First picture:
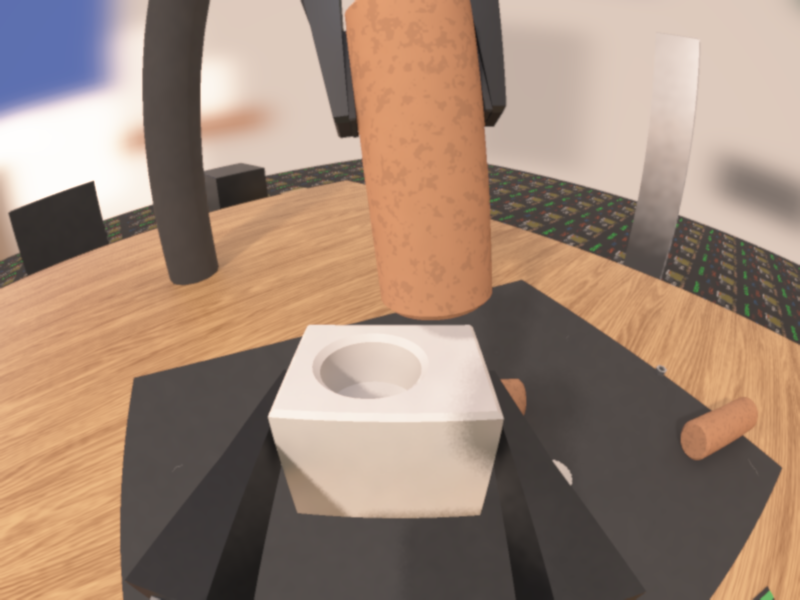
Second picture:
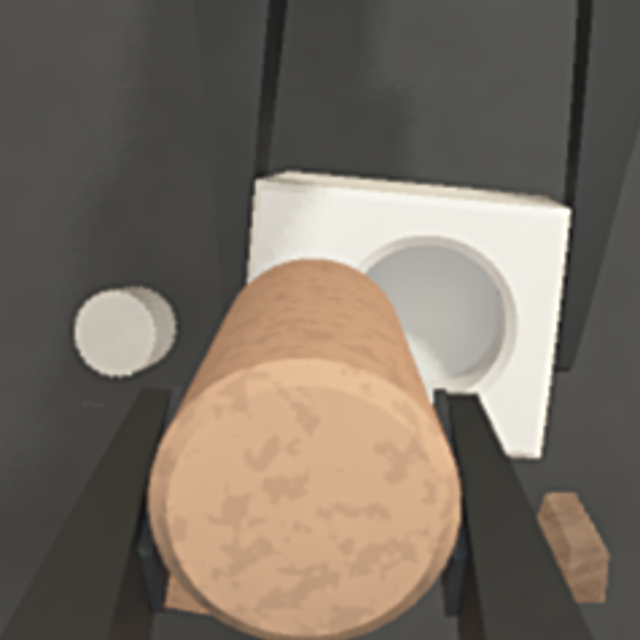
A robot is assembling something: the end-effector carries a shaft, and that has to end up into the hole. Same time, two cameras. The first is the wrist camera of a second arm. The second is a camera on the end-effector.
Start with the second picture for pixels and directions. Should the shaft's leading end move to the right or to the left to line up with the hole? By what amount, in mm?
right, 18.5 mm
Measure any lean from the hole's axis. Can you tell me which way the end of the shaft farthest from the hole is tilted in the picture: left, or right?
Right
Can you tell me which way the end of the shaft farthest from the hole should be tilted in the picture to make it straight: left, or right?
Left
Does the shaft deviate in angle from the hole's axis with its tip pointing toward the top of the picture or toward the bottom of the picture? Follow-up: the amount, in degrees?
0 degrees
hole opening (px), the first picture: (370, 362)
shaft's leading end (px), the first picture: (437, 297)
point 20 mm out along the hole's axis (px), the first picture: (367, 298)
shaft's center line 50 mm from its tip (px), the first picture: (418, 103)
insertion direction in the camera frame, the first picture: [0.00, 0.91, 0.41]
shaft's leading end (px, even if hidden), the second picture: (312, 344)
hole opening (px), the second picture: (426, 326)
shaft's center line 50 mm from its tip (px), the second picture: (308, 433)
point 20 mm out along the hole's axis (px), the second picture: (424, 348)
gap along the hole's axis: 19.8 mm
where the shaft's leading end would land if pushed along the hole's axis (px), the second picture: (325, 322)
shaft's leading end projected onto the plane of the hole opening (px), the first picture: (434, 359)
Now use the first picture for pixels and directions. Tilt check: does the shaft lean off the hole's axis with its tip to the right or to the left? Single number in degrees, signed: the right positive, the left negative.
6
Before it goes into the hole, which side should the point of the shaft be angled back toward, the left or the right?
It should be angled back toward the left.
